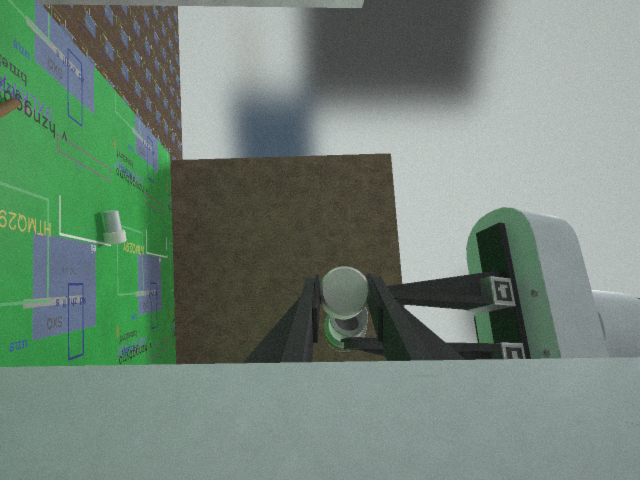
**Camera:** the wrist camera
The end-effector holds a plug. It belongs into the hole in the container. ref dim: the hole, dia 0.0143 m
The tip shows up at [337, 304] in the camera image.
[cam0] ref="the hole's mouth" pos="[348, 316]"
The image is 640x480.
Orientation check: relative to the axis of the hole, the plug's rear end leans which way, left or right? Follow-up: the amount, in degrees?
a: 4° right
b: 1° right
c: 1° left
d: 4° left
a
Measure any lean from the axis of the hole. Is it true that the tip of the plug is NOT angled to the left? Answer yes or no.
no
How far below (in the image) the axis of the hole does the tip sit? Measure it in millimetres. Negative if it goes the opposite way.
-2
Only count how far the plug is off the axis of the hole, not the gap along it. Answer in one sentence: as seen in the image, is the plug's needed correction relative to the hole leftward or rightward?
Its needed correction is rightward.
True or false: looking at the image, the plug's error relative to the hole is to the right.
False
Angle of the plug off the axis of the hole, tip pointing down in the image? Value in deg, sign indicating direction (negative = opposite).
-1
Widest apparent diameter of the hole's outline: 29 px
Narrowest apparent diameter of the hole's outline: 28 px
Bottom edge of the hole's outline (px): [349, 330]
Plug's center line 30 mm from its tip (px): [345, 290]
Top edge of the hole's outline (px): [348, 301]
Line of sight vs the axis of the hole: 10°
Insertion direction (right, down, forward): [0.02, 0.35, 0.94]
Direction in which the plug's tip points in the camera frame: [-0.05, 0.33, 0.94]
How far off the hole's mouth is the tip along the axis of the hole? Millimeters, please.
Hard to tell when looking along the axis: about 17 to 38 mm. A side view would help.
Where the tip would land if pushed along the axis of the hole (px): [336, 311]
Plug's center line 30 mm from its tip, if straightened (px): [339, 289]
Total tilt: 4°
